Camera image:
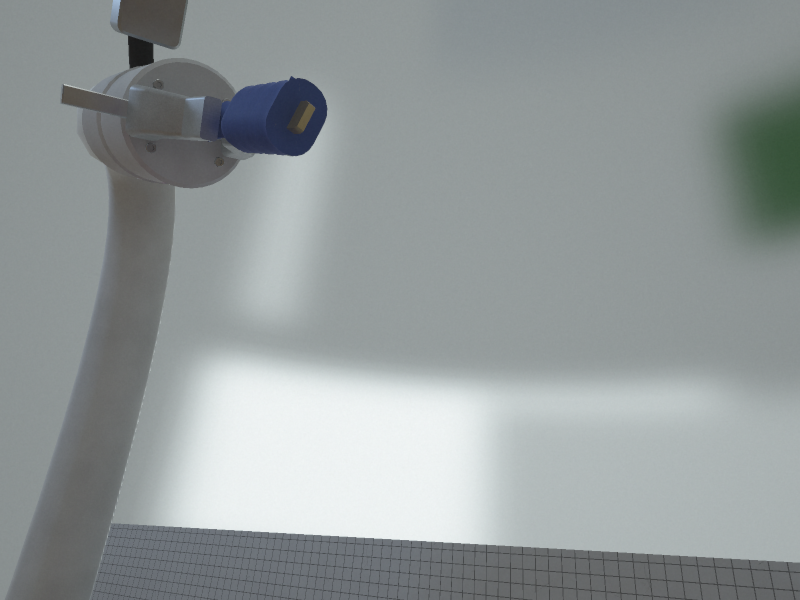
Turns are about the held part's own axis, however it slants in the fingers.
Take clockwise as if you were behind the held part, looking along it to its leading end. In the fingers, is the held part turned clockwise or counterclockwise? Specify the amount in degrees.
counterclockwise, 21 degrees

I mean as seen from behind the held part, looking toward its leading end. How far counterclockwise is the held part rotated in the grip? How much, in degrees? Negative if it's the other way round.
21

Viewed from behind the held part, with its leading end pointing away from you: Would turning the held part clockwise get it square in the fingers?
yes

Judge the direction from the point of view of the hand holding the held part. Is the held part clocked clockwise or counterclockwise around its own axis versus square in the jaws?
counterclockwise
